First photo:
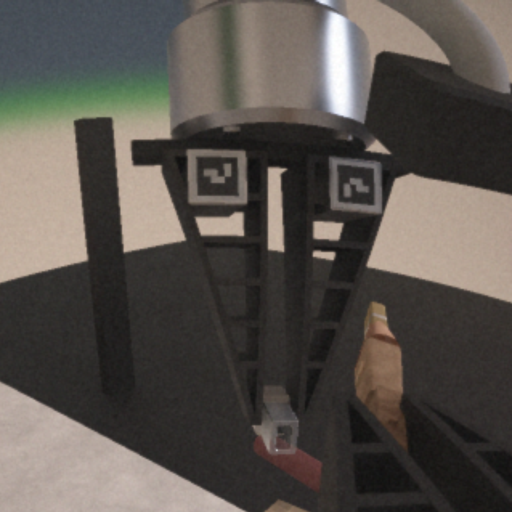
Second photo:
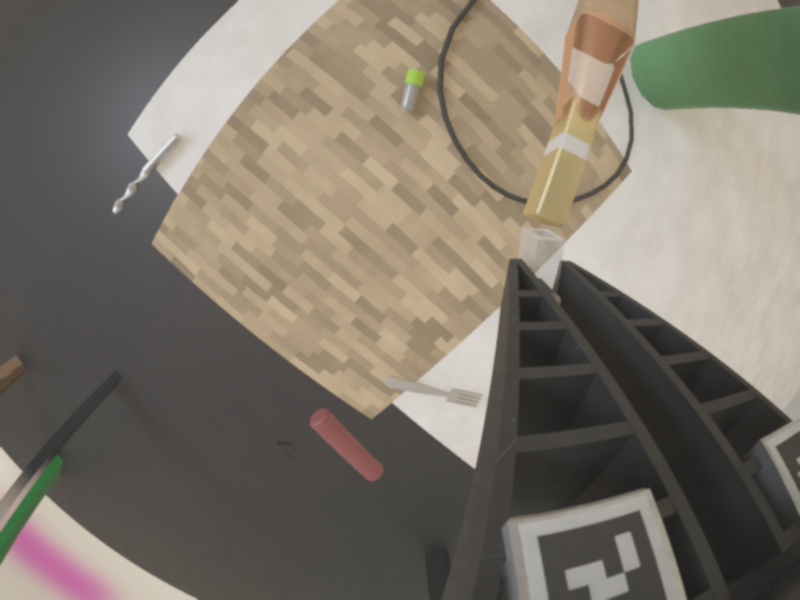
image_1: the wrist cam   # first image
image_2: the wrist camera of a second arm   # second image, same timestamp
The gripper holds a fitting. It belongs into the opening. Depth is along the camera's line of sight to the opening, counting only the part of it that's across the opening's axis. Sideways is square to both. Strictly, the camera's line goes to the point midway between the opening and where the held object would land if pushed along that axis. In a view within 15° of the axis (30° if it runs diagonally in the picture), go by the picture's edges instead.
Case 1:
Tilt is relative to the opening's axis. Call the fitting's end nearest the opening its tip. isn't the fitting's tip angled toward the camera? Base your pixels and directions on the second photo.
yes

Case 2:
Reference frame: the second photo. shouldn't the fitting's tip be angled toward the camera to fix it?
no

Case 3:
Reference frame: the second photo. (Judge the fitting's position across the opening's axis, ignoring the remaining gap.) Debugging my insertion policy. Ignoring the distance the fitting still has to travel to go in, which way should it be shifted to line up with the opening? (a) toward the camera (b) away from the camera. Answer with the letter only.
b

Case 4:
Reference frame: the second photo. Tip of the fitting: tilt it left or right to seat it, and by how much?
Right by 15°

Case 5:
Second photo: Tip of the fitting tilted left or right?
Left

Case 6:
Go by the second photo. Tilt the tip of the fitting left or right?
Right
